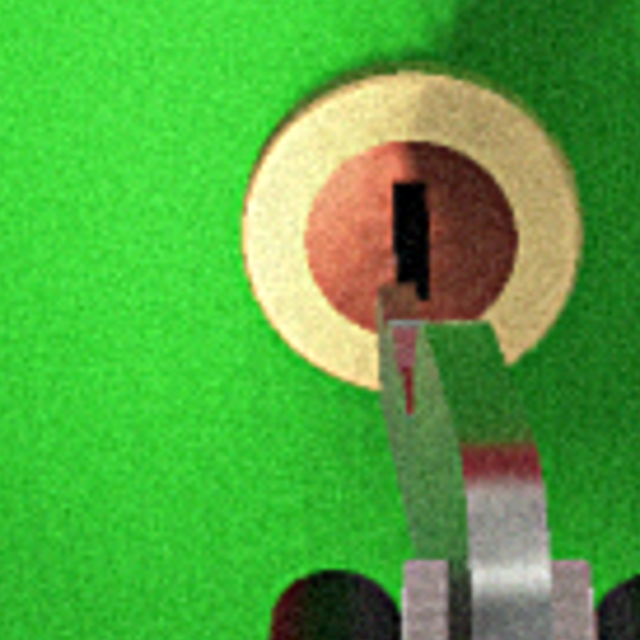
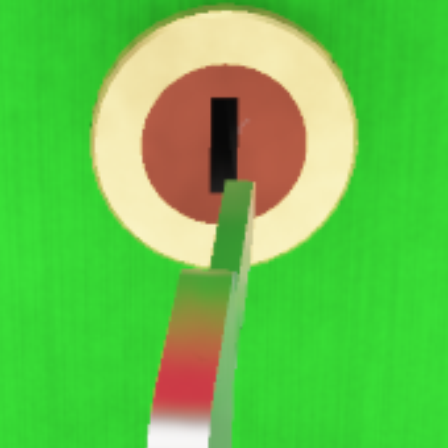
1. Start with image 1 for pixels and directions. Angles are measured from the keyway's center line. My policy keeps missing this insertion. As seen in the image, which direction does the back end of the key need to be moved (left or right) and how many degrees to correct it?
Left, 6 degrees
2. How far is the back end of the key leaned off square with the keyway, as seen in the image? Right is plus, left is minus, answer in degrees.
6°
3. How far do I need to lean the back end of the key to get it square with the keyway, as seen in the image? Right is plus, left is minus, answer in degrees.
-6°
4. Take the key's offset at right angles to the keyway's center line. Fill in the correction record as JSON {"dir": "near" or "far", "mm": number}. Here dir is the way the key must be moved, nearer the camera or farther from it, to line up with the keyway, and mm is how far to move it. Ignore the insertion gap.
{"dir": "far", "mm": 1}
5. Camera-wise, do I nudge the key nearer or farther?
farther
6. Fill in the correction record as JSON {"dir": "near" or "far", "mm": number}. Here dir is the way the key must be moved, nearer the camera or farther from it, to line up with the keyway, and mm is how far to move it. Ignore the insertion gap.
{"dir": "far", "mm": 1}
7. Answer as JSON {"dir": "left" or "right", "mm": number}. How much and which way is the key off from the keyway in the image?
{"dir": "left", "mm": 1}
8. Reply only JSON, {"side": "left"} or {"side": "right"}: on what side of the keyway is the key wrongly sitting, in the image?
{"side": "left"}
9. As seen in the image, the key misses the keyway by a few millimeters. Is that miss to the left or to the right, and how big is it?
To the left, 1 mm
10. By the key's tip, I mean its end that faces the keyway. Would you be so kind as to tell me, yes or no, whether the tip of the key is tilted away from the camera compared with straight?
Yes
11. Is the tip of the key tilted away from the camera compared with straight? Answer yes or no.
yes
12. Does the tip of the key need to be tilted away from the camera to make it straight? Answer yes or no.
no
